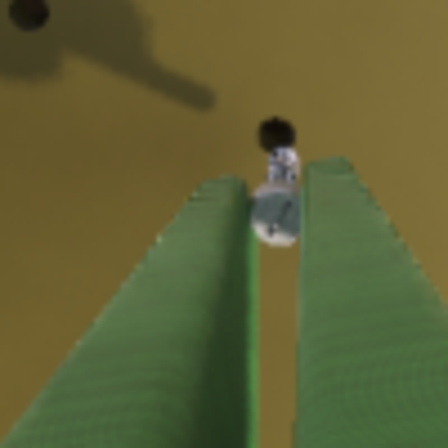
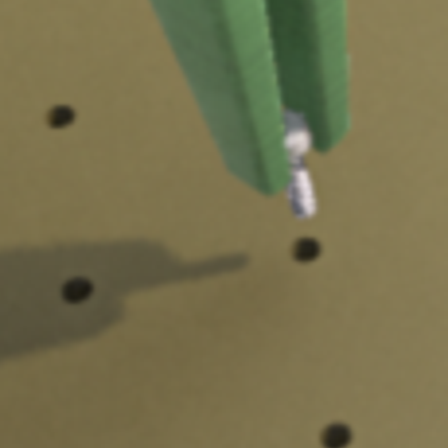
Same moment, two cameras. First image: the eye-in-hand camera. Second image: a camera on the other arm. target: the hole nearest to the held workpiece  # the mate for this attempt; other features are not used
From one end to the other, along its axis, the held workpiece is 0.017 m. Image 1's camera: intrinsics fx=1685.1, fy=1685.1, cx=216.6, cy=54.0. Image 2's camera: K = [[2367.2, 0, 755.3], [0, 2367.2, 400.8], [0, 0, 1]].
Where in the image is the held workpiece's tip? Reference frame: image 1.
(283, 160)

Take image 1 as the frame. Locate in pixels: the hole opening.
(276, 136)

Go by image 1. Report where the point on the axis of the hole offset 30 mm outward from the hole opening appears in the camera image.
(265, 236)

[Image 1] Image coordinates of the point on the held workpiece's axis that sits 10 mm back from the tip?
(280, 193)

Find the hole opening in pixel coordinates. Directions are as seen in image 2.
(305, 249)

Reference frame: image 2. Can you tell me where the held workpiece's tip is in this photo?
(303, 209)

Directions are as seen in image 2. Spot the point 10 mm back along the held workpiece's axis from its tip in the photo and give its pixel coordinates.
(291, 161)

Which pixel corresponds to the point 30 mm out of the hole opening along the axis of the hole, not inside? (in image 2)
(269, 102)

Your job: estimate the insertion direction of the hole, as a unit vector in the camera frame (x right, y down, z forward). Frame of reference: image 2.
[-0.01, 0.54, 0.84]

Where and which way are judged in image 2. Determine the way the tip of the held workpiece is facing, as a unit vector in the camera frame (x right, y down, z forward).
[-0.01, 0.54, 0.84]

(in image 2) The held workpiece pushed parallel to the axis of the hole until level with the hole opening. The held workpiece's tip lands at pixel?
(312, 246)

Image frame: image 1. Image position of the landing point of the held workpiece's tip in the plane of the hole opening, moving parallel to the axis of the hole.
(285, 137)

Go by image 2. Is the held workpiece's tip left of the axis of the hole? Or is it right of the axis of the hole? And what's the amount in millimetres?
1.0 mm right

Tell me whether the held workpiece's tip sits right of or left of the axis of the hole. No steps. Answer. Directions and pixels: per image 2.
right

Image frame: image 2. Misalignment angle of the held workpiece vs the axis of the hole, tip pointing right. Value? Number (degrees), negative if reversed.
0

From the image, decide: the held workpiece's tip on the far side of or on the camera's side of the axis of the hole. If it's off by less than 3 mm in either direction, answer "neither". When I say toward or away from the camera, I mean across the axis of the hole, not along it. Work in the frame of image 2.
neither
